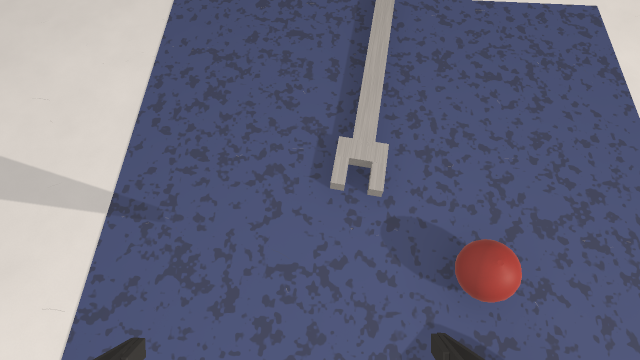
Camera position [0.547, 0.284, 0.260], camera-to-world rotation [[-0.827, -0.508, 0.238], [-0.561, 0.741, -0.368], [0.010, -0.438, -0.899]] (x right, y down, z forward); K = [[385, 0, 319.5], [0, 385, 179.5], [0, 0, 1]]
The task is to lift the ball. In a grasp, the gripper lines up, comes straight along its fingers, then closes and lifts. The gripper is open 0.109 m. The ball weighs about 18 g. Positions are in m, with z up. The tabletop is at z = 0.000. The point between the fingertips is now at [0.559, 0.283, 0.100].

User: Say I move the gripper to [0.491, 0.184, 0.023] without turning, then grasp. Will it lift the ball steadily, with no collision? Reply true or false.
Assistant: true

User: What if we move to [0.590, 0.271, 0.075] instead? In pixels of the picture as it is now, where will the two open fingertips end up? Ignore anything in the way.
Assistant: [139, 286] and [371, 283]

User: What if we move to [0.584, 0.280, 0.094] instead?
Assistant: [112, 305] and [376, 301]
